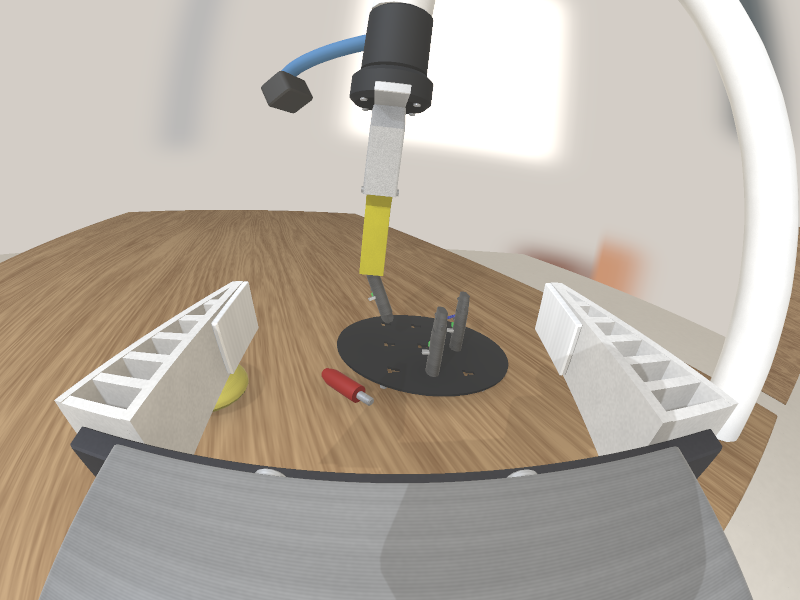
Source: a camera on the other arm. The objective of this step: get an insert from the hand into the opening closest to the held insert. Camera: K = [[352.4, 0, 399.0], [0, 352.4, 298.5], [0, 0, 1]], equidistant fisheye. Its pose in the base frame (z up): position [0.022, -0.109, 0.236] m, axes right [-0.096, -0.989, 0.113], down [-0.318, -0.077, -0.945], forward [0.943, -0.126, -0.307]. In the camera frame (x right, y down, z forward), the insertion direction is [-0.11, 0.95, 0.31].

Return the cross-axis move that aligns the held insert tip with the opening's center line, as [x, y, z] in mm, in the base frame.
[-1.5, -1.8, 0.0]
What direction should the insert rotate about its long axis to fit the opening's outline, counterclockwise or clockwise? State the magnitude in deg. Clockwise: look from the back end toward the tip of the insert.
Unclear from this view: somewhere between 51 degrees clockwise and 5 degrees clockwise. I'd look again from closer, or from another side.
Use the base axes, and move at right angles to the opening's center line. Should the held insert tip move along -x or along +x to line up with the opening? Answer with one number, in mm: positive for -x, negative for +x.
1.5
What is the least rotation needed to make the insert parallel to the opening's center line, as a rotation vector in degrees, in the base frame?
[24, -9, 0]
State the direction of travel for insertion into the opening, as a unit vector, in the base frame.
[0.00, 0.00, -1.00]
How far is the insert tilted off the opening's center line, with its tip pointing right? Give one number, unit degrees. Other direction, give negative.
25
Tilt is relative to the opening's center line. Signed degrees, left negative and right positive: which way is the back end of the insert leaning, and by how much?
-25°
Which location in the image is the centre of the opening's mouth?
(389, 344)
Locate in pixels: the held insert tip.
(389, 322)
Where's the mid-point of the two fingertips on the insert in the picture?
(371, 270)
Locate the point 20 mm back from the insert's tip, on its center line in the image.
(381, 298)
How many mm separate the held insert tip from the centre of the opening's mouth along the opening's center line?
18.4 mm
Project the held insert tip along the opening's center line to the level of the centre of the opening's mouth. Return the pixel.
(387, 343)
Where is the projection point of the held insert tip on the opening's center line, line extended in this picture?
(391, 323)
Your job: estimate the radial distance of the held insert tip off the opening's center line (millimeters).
2.3
